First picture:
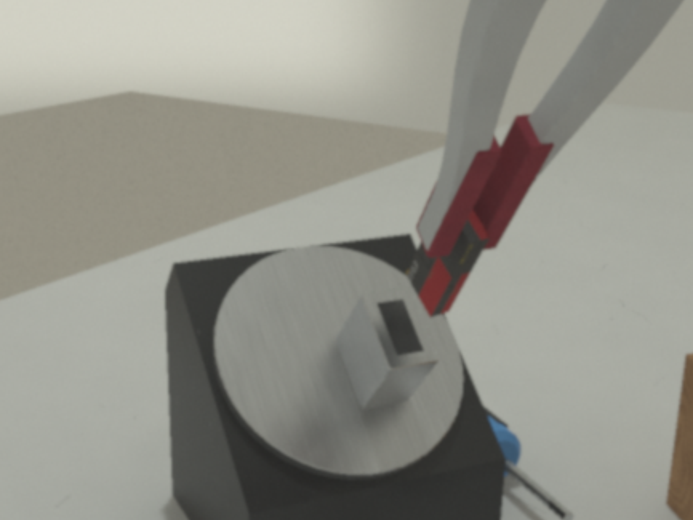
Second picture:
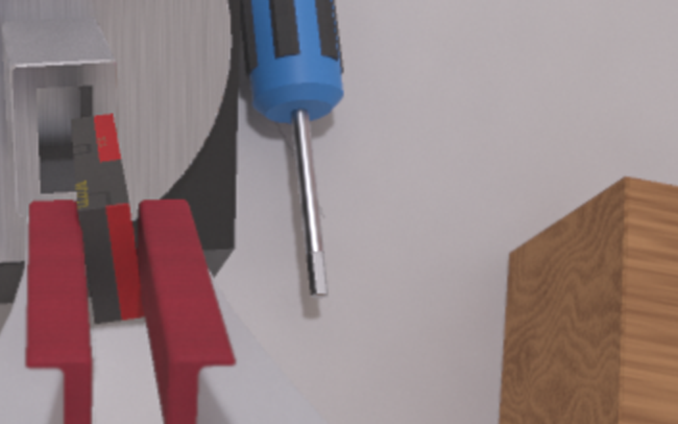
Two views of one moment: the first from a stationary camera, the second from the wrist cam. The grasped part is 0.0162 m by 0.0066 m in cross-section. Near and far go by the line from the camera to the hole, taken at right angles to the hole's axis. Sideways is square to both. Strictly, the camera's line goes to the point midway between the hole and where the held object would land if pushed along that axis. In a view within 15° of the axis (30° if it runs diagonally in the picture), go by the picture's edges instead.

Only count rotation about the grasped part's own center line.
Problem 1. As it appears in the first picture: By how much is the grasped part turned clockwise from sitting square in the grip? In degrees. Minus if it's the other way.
-8
